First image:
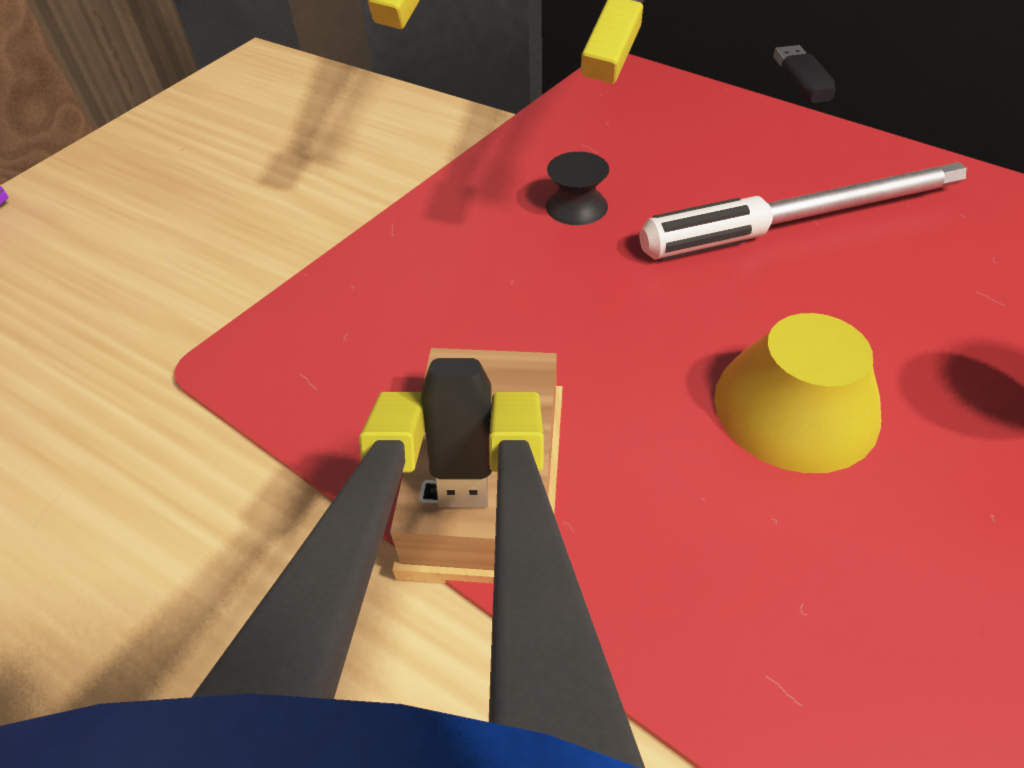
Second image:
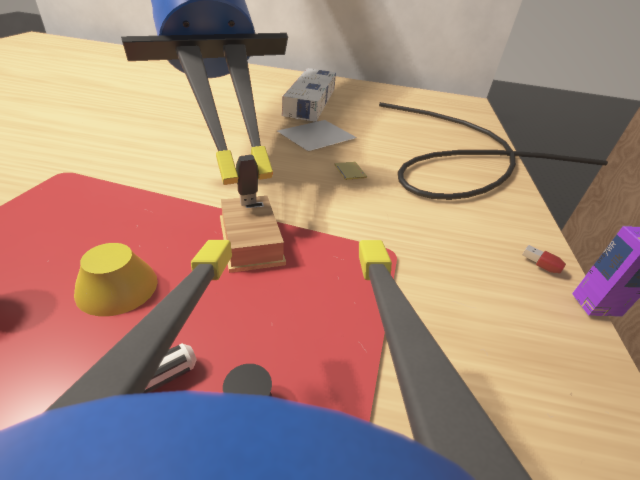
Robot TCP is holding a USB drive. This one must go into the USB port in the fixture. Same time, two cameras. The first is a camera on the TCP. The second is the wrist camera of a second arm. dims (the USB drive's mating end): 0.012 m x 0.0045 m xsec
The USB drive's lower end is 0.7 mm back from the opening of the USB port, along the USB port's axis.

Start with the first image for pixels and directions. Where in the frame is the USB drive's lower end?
(463, 500)
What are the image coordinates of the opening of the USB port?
(448, 492)
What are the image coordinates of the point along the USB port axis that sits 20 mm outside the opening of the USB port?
(439, 444)
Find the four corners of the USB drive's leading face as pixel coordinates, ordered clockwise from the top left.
(439, 493), (488, 493), (488, 508), (438, 508)
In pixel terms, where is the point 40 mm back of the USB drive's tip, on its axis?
(455, 374)
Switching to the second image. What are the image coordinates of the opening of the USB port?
(254, 205)
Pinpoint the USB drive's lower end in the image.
(248, 202)
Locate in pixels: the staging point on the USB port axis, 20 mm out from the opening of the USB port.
(253, 182)
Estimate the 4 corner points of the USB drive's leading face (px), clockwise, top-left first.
(239, 202), (255, 199), (256, 203), (241, 206)
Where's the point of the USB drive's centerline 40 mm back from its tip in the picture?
(246, 160)
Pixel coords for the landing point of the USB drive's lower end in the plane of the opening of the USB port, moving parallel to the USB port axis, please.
(248, 203)
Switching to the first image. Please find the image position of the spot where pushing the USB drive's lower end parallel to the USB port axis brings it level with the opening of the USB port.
(463, 502)
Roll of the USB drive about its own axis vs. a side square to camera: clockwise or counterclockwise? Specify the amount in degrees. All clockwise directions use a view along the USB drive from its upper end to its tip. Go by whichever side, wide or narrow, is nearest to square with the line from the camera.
Clockwise, 6°
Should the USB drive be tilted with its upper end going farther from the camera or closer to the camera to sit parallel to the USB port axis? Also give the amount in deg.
Closer, 8°
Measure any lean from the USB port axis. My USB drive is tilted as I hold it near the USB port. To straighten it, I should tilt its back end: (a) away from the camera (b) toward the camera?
b
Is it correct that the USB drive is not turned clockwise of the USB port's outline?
Yes
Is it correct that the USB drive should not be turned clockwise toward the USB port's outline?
No
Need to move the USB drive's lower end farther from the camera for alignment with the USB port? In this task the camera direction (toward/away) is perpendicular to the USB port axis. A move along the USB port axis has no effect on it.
Yes
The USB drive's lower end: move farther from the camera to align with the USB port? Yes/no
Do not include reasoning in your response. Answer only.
Yes
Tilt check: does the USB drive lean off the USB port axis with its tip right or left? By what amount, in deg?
Left, 4°
